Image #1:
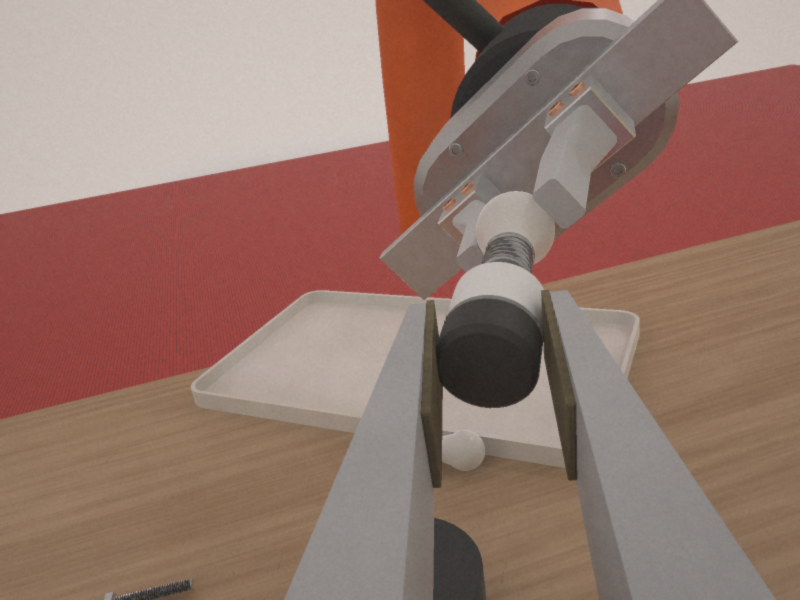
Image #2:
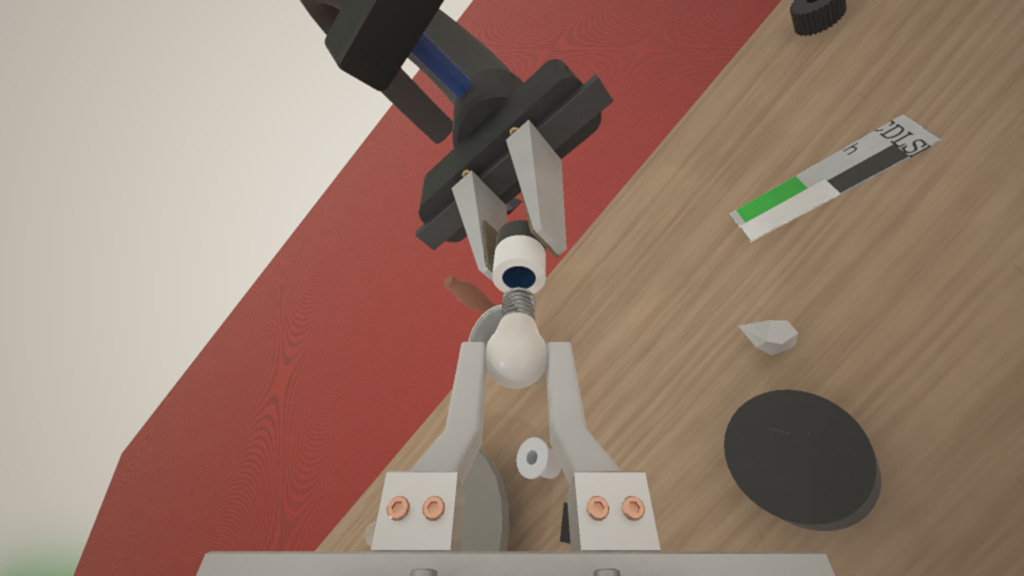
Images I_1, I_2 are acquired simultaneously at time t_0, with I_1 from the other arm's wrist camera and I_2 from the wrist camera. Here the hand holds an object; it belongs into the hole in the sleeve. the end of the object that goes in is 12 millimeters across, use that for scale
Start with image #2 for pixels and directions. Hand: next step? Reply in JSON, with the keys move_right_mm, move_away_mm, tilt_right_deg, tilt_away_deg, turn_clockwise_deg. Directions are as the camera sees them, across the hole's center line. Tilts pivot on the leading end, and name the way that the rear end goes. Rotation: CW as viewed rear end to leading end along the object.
{"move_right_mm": -0.3, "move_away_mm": 0.1, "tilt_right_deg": 0, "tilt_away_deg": 0, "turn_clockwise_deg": 0}
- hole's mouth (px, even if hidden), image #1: (499, 302)
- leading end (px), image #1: (503, 279)
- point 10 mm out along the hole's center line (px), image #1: (505, 279)
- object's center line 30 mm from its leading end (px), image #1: (517, 221)
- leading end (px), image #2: (519, 298)
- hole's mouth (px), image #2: (519, 278)
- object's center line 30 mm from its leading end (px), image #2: (515, 370)
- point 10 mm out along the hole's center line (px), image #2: (518, 297)
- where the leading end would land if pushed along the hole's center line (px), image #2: (519, 278)
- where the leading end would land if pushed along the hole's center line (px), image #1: (498, 303)
